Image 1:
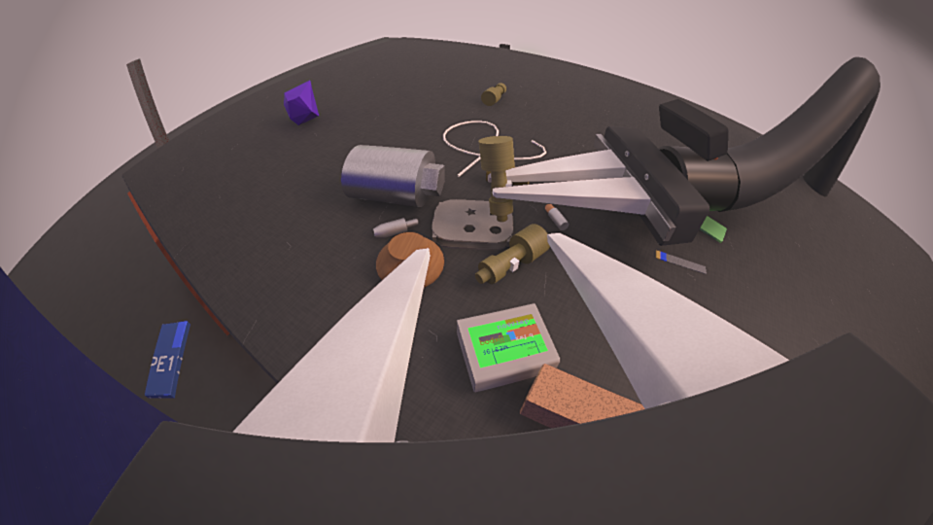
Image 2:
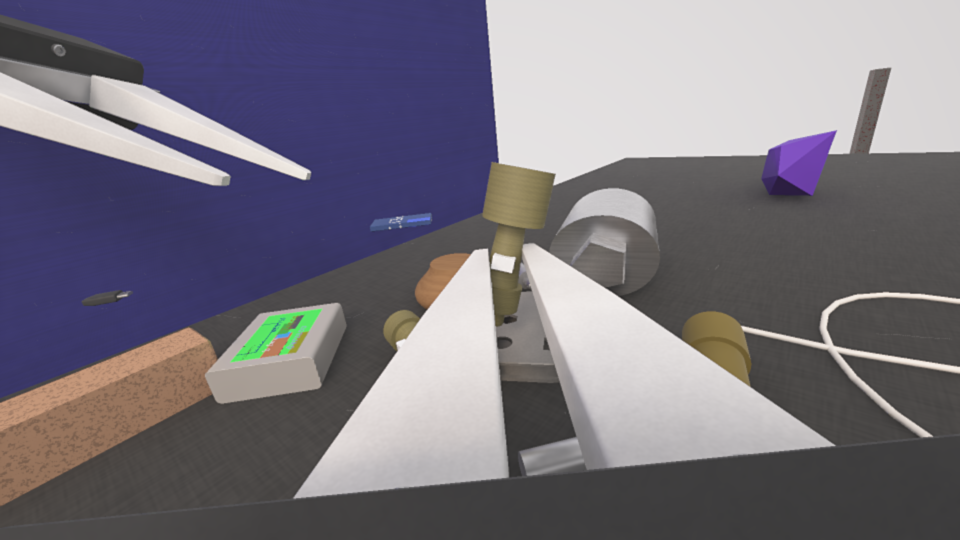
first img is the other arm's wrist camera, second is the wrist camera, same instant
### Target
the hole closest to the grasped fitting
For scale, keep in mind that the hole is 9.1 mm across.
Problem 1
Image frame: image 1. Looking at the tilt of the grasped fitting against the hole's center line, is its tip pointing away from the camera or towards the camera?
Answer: towards
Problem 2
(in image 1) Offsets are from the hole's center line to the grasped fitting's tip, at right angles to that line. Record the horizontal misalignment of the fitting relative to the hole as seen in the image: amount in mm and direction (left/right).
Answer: 4.5 mm right
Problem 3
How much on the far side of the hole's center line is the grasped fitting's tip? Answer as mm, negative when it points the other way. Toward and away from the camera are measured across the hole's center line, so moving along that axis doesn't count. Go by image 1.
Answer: -1.6
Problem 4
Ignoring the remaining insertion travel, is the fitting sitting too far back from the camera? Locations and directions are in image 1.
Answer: No.
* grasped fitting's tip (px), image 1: (502, 219)
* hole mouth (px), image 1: (495, 229)
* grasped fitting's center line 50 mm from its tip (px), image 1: (497, 157)
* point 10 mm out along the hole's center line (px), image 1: (496, 220)
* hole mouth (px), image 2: (501, 342)
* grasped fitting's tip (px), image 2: (492, 322)
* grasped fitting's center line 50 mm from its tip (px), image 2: (516, 204)
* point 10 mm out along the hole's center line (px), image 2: (499, 322)
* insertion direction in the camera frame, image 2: [0.10, 0.92, 0.37]
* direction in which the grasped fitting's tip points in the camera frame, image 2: [-0.17, 0.94, 0.28]
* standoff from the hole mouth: 12.7 mm
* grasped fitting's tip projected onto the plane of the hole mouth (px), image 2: (495, 347)
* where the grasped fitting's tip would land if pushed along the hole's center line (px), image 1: (500, 231)
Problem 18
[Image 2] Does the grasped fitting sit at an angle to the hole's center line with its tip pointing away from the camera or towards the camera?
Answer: towards
